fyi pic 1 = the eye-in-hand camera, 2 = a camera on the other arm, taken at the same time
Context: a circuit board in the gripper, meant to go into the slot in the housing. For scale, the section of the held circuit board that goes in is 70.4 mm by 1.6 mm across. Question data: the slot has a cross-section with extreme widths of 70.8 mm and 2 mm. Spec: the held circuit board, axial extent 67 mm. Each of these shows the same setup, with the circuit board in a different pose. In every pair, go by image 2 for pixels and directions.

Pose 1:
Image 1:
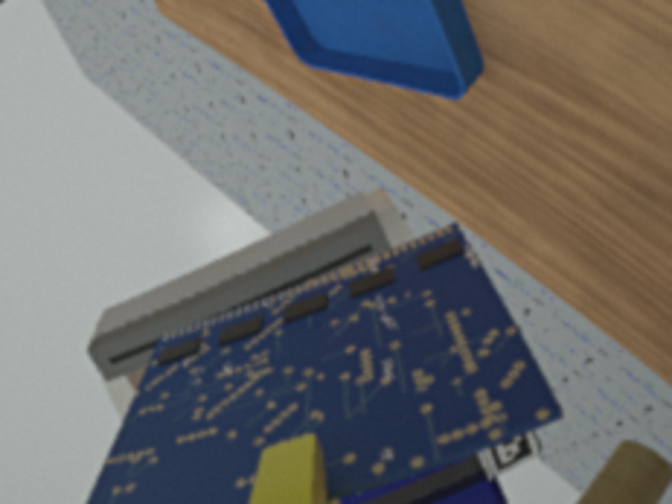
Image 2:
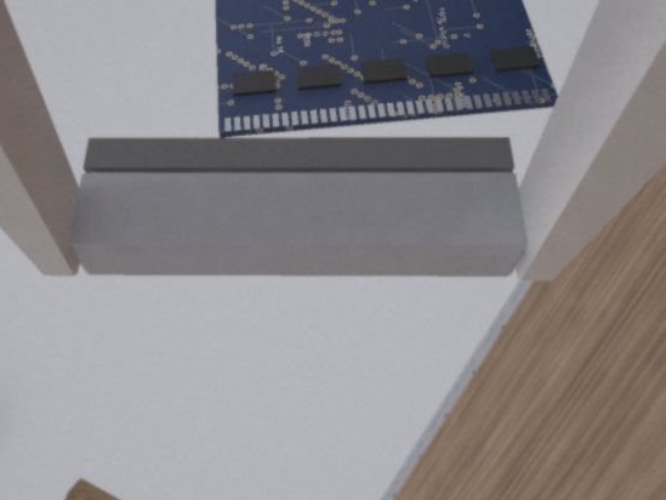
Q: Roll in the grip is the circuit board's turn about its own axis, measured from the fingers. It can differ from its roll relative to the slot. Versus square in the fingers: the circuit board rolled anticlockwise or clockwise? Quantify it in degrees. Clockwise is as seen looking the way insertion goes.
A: 0°

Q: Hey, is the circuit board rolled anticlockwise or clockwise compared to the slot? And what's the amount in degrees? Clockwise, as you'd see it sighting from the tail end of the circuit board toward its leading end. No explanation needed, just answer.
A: Clockwise, 2°
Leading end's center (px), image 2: x=388, y=120

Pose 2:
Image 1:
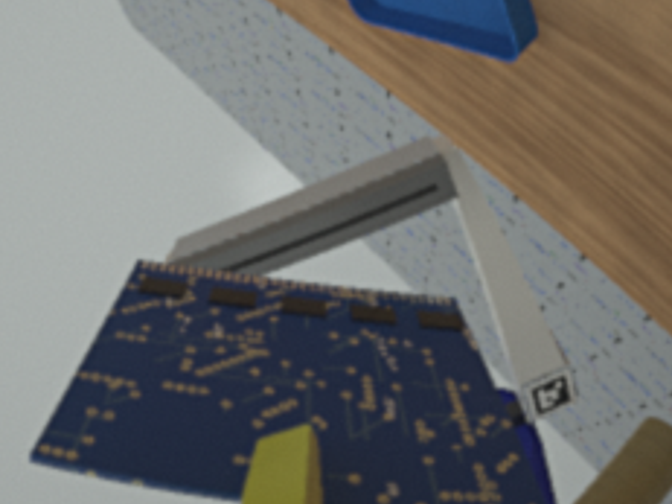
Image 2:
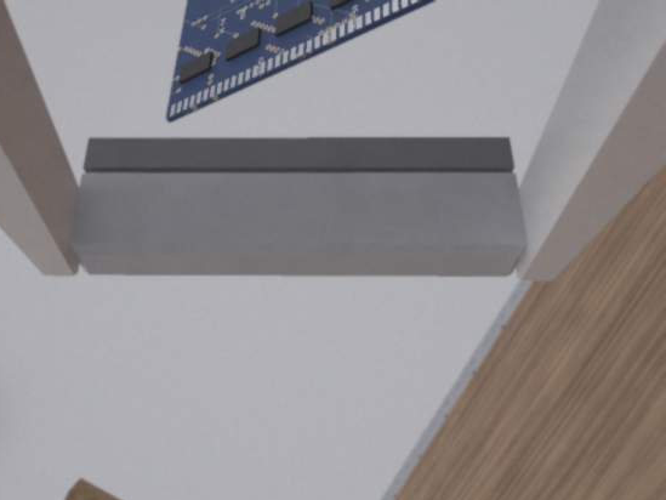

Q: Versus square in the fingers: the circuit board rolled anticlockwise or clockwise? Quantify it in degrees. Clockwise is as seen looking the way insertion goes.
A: Clockwise, 31°

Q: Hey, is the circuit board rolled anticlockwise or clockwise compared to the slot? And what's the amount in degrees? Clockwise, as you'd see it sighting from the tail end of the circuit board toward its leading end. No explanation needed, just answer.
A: Clockwise, 31°
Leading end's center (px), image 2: x=291, y=64

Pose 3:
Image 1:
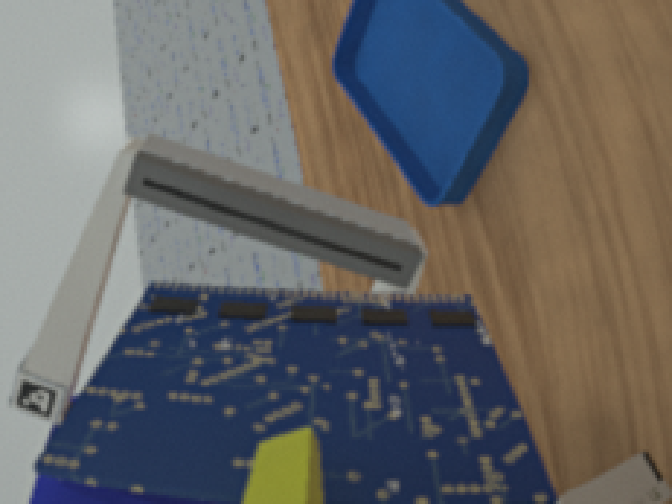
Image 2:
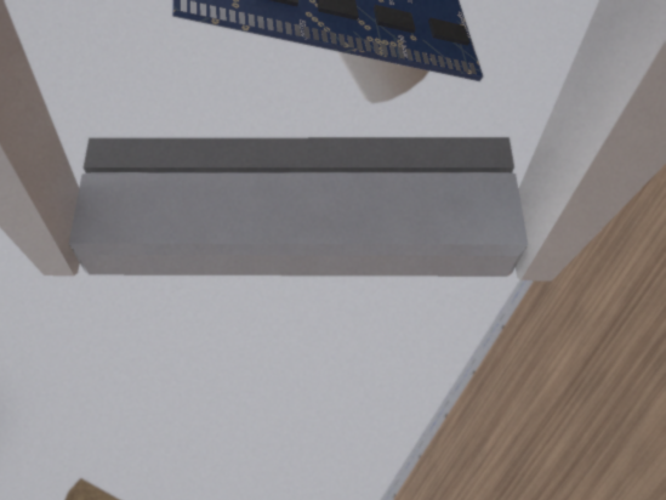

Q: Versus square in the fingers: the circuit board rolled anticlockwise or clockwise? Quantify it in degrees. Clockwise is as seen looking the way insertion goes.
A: Clockwise, 25°

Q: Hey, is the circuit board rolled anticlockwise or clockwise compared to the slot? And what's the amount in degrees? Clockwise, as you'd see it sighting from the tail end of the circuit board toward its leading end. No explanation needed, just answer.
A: Anticlockwise, 19°
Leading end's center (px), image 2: x=338, y=49

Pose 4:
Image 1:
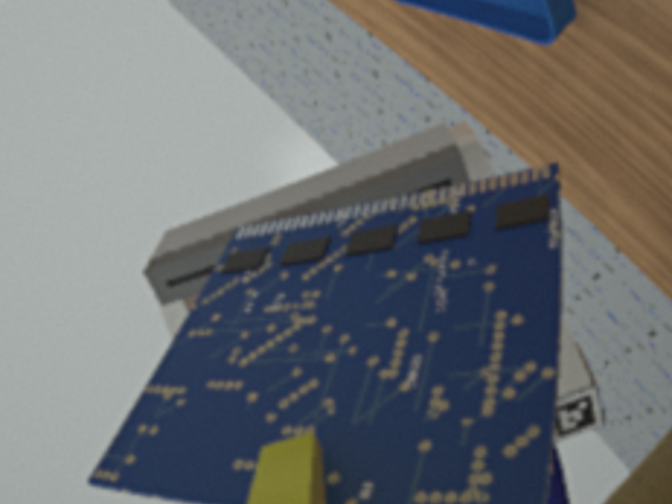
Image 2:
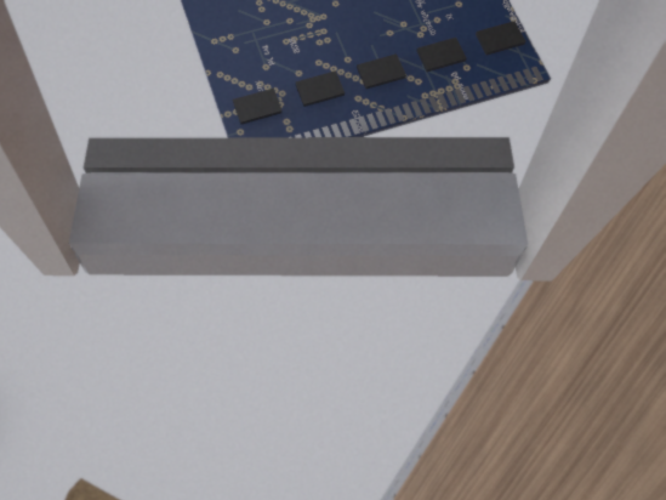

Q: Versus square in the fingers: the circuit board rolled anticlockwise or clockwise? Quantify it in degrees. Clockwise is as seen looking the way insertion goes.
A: Clockwise, 1°

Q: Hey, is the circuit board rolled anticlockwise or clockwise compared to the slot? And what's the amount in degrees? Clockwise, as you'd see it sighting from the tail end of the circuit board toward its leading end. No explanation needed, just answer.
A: 0°
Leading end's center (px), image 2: x=398, y=125

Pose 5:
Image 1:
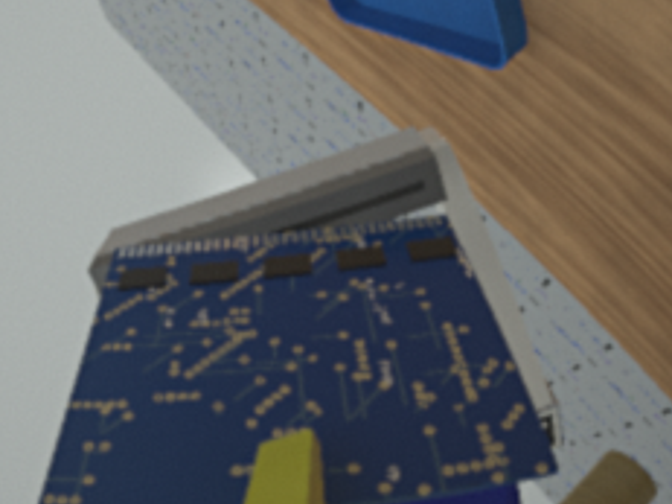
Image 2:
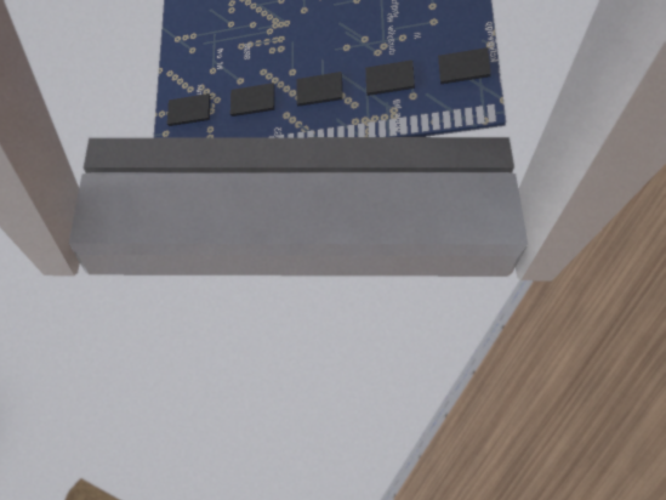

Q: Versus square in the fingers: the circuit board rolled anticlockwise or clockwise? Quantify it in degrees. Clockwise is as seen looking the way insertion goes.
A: Clockwise, 19°

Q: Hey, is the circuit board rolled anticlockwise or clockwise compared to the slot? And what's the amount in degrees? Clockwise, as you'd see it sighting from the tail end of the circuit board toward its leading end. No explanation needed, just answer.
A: Clockwise, 14°
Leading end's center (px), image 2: x=317, y=150
